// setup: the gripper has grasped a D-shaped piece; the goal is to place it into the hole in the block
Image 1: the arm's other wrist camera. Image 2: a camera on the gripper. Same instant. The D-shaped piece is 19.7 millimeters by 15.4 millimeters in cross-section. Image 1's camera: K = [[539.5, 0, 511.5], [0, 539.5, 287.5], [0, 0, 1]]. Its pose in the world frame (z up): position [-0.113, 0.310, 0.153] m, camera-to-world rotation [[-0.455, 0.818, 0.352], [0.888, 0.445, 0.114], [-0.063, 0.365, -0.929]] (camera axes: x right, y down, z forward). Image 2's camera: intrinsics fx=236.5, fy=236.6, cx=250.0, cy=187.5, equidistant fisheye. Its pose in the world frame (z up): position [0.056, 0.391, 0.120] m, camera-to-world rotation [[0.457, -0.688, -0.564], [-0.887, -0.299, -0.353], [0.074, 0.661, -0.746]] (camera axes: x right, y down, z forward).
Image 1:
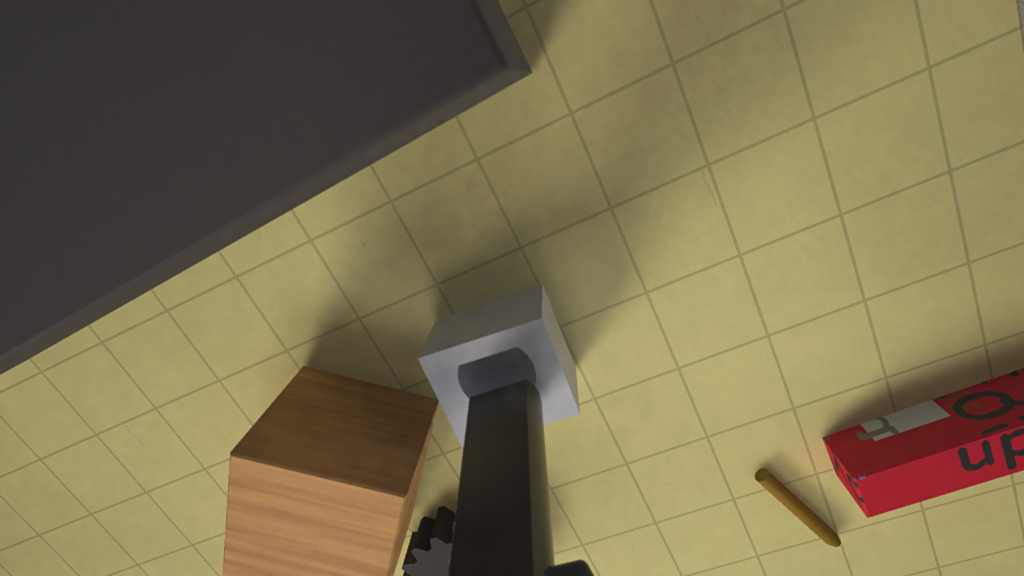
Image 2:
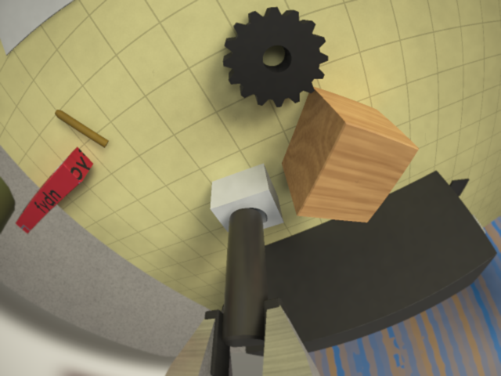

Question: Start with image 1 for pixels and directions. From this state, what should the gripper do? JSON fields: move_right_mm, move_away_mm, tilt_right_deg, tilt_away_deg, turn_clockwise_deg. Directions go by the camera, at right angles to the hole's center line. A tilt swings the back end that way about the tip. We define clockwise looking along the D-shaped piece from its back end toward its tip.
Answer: {"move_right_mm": -3.4, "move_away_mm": -5.1, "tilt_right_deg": -4, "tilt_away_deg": -3, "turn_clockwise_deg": 0}
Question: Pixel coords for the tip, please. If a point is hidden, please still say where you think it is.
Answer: (505, 401)
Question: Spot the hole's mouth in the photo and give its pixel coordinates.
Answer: (496, 376)
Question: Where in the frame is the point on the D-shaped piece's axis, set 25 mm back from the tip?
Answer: (504, 468)
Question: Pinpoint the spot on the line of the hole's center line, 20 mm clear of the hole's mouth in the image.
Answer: (489, 419)
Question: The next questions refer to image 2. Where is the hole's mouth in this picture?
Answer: (250, 219)
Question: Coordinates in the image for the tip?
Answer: (246, 218)
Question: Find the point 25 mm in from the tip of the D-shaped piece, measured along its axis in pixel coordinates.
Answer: (246, 253)
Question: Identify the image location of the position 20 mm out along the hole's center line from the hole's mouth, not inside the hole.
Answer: (252, 246)
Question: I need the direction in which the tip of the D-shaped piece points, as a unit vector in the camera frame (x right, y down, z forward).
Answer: [-0.01, -0.62, 0.79]
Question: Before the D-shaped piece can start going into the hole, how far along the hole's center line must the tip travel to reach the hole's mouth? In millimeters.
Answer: 3.8 mm
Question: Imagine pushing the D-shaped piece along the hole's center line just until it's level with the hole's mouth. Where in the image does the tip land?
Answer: (245, 214)
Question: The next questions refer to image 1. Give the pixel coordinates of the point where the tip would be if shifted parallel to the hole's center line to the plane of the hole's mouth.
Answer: (506, 393)
